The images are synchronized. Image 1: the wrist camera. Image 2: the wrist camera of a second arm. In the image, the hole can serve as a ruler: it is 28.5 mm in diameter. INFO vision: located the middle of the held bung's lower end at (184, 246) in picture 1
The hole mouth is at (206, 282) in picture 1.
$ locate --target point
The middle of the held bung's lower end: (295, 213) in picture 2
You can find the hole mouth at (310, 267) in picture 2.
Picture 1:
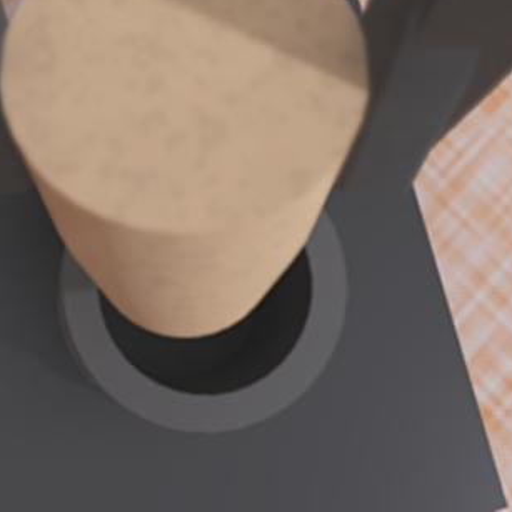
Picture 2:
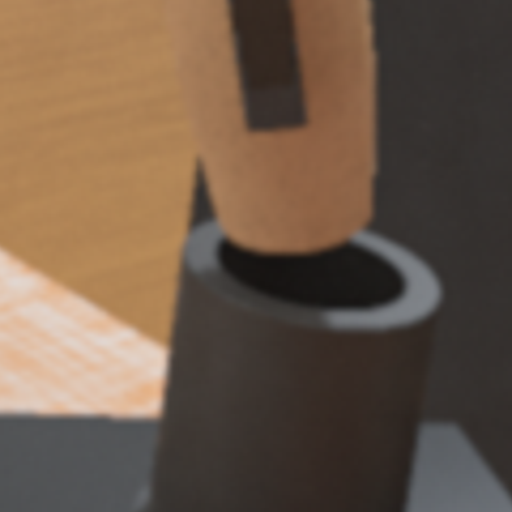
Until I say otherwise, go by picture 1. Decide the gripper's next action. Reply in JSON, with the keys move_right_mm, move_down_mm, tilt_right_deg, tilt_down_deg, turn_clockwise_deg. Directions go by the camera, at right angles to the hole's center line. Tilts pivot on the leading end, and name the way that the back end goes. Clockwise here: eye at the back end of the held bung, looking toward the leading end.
{"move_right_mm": 3.8, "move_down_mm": 3.9, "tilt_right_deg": 5, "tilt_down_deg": 15, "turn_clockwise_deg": 0}
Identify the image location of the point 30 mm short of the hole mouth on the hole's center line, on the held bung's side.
(242, 268)
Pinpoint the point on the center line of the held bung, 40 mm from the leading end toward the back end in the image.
(184, 80)
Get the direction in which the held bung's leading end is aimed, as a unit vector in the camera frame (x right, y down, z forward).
[0.00, 0.47, 0.88]
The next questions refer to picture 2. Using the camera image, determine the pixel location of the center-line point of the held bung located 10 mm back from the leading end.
(286, 152)
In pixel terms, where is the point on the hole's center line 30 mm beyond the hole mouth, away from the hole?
(338, 76)
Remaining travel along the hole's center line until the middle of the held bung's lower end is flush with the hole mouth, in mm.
10 mm
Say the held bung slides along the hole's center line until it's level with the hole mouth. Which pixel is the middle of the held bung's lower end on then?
(286, 274)
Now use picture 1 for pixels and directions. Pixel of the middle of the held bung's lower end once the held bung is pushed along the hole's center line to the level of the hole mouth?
(177, 252)
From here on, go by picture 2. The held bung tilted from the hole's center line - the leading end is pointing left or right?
Right
